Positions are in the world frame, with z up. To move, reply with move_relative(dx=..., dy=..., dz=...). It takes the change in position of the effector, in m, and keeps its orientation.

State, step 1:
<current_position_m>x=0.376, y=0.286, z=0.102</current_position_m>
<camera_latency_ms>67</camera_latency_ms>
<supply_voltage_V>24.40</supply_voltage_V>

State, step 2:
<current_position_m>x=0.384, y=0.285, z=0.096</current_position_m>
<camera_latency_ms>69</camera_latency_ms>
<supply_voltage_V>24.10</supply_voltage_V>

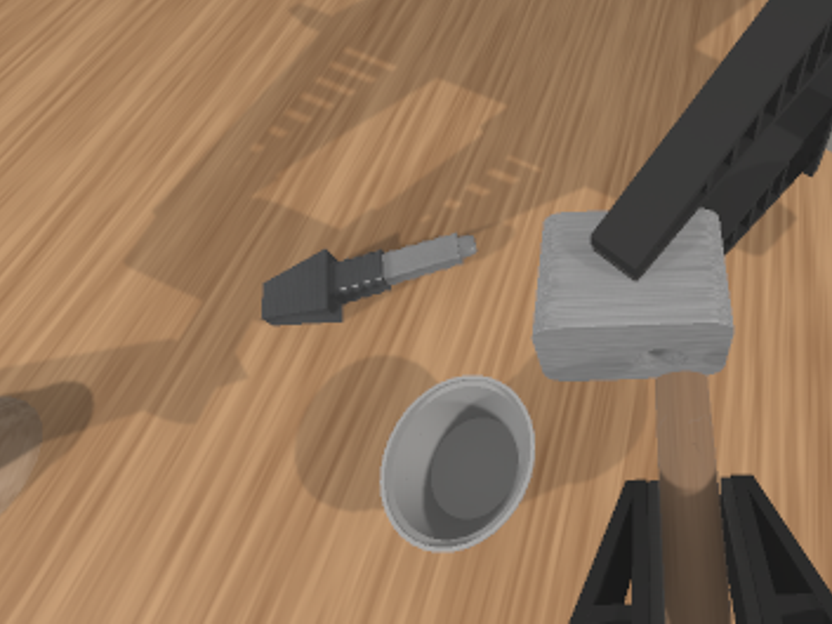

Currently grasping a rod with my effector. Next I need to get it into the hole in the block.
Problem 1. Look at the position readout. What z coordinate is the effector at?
0.096

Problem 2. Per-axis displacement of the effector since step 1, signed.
x=0.008, y=-0.001, z=-0.006

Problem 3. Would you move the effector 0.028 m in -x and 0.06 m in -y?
move_relative(dx=-0.028, dy=-0.060, dz=0.000)

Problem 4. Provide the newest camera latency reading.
69 ms
